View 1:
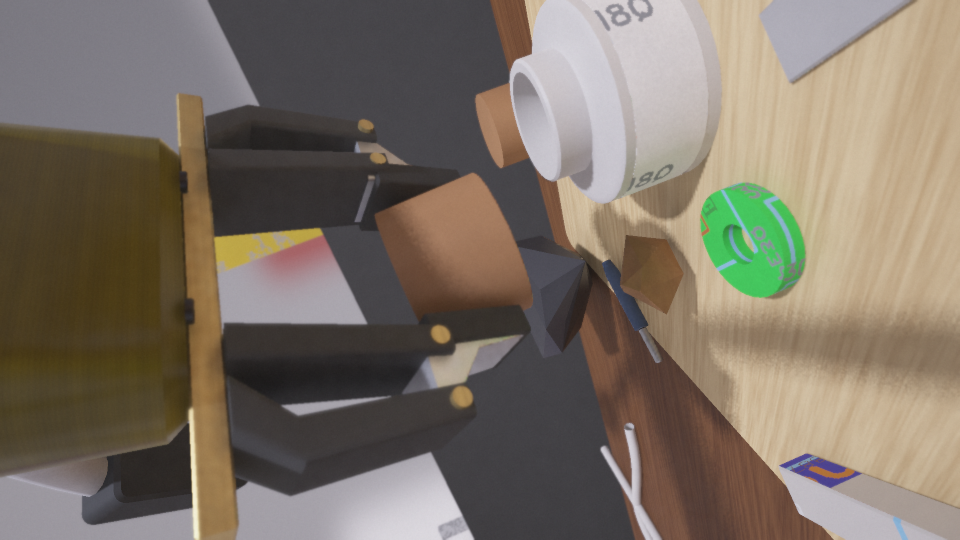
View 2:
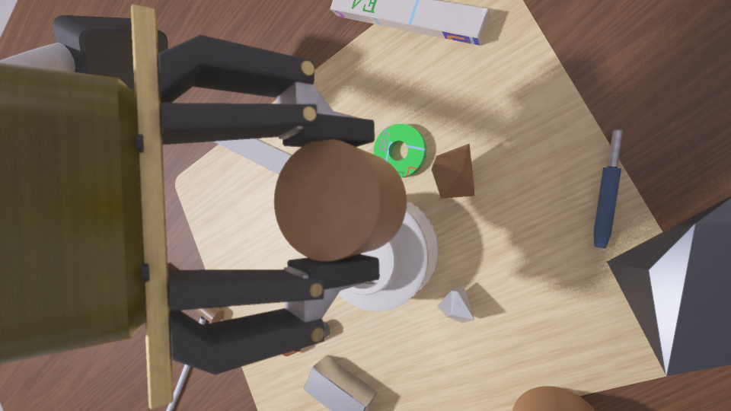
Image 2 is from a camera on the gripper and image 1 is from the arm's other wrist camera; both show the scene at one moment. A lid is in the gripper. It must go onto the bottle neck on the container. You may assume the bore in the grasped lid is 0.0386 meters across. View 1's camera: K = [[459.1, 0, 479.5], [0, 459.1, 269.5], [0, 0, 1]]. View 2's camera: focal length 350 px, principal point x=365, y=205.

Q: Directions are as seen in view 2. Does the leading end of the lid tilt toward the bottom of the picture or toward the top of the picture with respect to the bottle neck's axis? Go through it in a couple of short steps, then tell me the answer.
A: Leading end at x=359, y=202
30 mm back along its center line: x=324, y=200
If it were straight, that would be at x=323, y=204
The difference has a component of 3.9 px toward the top of the picture
At about 2.78 px/mm, that's 3.9 / 2.78 = 1.4 mm
Its tail end leans asin(1.4 / 30) = 3° that way, so its leading end points toward the bottom of the picture
Answer: down
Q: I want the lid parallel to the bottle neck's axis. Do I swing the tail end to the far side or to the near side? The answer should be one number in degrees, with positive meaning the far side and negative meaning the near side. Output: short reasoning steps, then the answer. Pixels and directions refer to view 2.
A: Leading end at x=359, y=202
30 mm back along its center line: x=324, y=200
If it were straight, that would be at x=323, y=204
The difference has a component of 1.2 px to the near side
At about 2.44 px/mm, that's 1.2 / 2.44 = 0.5 mm
Its tail end leans asin(0.5 / 30) = 1° that way, so its leading end points to the far side
Answer: 1
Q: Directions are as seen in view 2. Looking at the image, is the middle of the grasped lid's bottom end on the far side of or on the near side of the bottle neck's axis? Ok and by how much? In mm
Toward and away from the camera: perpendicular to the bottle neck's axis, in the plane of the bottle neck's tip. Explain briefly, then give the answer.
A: View 2: leading end at x=359, y=202, bottle neck at x=359, y=258
View 1: leading end at x=500, y=240, bottle neck at x=532, y=123
Let g be the gap along the axis, d the offset away from view 2's camera, and s the offset downward in view 2
s ≈ -25.7 mm
In view 2 it looks -8.5 mm out along the axis: 0.45 g + 0.88 d + 0.14 s = -8.5
In view 1 it looks 19.0 mm out along the axis: 0.96 g - 0.15 d + 0.23 s = 19.0
Solving: g = 23.2 mm, d = -17.4 mm
Answer: 17.4 mm to the near side
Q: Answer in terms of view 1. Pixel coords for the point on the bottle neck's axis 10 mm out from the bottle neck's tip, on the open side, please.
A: x=502, y=134
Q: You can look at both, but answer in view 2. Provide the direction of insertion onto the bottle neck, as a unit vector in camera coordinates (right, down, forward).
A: [0.41, -0.03, 0.91]
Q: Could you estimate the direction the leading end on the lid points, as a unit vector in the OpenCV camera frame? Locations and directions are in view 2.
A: [0.40, 0.02, 0.91]
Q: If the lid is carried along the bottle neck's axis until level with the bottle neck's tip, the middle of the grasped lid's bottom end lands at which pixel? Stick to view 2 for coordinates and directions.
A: x=379, y=201
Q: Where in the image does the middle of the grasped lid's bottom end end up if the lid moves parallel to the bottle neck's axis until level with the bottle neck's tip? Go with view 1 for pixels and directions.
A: x=571, y=213
